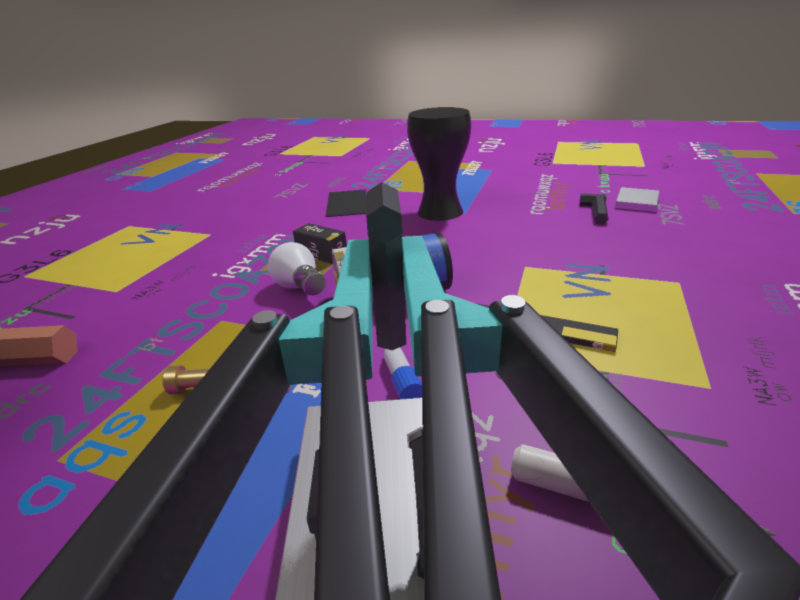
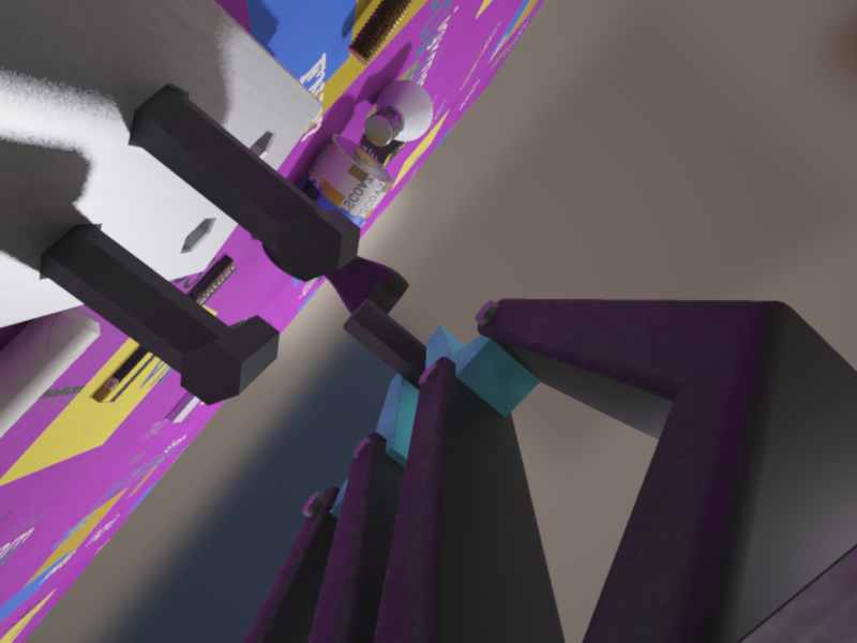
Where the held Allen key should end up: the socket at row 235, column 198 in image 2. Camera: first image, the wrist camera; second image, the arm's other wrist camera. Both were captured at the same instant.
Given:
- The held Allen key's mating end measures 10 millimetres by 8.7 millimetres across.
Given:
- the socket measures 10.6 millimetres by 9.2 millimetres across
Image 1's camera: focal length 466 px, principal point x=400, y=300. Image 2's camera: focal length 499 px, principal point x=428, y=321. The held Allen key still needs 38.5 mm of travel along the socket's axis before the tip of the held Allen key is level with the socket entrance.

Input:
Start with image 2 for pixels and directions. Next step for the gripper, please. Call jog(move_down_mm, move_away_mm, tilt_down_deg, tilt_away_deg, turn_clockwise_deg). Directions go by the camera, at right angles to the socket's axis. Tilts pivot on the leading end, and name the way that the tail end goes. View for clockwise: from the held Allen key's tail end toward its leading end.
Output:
jog(8.4, -1.6, -1, 0, 0)
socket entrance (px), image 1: x=422, y=439
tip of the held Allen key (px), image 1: x=391, y=342
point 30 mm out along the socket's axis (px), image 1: x=419, y=370
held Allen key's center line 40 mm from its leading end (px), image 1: x=383, y=215
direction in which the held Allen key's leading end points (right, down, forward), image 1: [0.04, 0.85, 0.52]
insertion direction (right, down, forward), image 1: [0.06, 0.85, 0.52]
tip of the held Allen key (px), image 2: x=354, y=312
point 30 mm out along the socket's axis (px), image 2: x=303, y=317
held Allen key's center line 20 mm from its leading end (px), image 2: x=416, y=363
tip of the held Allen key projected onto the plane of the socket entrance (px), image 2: x=224, y=209
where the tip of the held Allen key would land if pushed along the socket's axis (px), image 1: x=399, y=432
